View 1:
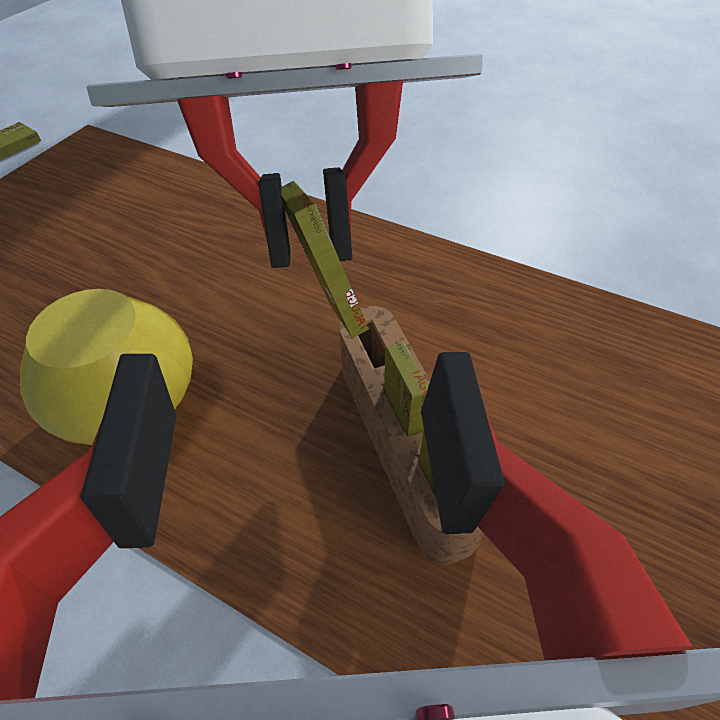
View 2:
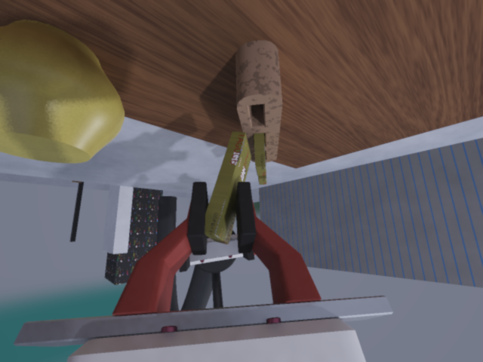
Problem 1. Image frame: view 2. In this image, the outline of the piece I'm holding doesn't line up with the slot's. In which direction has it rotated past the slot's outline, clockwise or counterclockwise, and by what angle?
Counterclockwise, 4°.
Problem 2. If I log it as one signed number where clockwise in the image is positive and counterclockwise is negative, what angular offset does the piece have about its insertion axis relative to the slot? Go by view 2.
-4°
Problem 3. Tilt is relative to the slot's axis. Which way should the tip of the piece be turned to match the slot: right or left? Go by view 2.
Left
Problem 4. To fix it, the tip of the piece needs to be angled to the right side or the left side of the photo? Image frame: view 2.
It needs to be angled to the left side.
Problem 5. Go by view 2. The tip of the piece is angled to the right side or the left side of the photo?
It is angled to the right side.
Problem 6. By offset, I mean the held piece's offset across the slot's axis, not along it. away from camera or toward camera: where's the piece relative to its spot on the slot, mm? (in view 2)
toward camera, 1.0 mm
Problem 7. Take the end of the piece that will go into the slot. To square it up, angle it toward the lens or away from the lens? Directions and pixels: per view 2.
Toward the lens
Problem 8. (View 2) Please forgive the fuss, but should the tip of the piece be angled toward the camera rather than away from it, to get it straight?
Yes
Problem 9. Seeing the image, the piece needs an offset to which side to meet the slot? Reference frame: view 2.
The right
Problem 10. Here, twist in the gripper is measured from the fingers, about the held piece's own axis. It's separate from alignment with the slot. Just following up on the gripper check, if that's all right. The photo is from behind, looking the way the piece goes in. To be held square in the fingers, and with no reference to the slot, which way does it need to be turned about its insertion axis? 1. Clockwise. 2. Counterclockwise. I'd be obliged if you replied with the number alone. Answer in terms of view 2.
1
